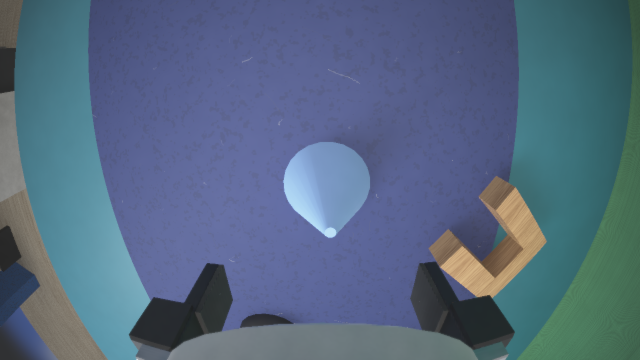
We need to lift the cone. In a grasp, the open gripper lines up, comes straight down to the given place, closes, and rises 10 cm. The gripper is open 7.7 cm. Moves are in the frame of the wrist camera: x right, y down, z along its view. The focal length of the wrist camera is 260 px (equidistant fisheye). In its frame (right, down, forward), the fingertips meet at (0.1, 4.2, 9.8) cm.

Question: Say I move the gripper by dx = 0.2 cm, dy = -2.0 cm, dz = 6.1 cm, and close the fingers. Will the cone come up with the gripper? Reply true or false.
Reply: true
